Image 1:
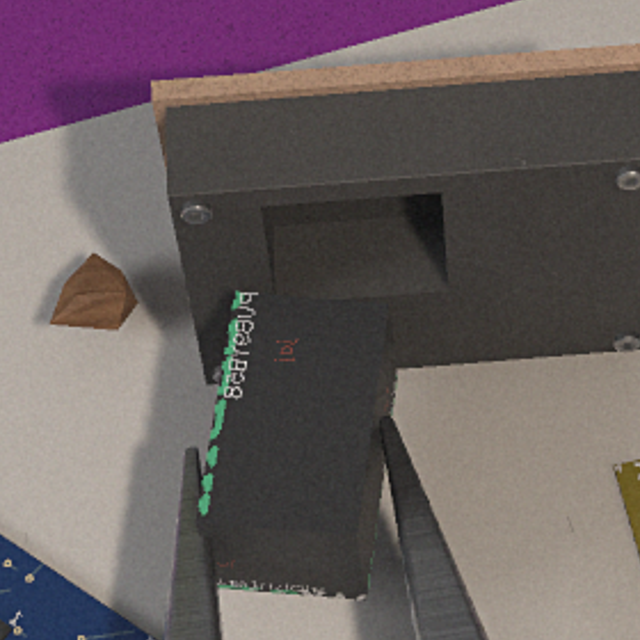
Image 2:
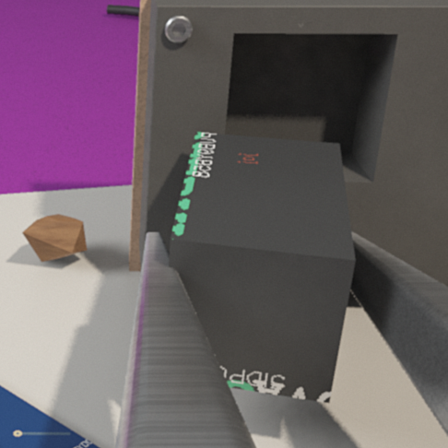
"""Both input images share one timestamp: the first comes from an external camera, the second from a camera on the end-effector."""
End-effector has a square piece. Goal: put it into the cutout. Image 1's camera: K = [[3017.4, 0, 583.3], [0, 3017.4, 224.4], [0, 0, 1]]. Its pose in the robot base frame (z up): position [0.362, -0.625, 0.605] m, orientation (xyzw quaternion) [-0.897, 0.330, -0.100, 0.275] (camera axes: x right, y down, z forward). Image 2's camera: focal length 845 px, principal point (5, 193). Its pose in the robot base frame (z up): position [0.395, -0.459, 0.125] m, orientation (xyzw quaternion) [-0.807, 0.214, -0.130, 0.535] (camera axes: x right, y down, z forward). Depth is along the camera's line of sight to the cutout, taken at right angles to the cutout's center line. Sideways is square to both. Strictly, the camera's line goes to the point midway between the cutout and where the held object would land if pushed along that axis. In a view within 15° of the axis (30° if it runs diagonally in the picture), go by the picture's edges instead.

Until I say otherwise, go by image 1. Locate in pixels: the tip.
(317, 334)

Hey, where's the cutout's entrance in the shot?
(357, 249)

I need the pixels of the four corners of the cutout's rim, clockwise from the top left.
(260, 206), (441, 192), (449, 290), (276, 304)

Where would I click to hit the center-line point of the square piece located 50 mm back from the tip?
(286, 540)

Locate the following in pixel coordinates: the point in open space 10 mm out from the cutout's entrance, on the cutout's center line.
(359, 288)

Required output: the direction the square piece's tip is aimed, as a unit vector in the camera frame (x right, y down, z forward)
[0.09, -0.86, 0.50]

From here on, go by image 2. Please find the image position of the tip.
(259, 198)

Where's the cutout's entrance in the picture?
(305, 109)

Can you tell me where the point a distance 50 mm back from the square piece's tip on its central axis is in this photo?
(252, 308)

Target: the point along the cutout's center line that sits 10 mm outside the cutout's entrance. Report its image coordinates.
(314, 122)

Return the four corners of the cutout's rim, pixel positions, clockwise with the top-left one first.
(233, 33), (398, 33), (373, 182), (220, 179)

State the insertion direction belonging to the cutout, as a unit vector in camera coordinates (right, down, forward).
[0.10, -0.39, 0.91]

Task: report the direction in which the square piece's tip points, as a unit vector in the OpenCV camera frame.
[0.28, -0.44, 0.85]

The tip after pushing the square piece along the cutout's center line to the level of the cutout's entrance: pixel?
(254, 187)

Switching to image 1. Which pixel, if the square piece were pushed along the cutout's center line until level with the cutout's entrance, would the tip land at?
(316, 307)

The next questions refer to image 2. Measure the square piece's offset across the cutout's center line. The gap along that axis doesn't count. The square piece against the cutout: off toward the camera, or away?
away

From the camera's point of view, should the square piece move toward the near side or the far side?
Toward the near side.

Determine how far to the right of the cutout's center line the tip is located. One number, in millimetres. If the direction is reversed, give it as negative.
-20.2
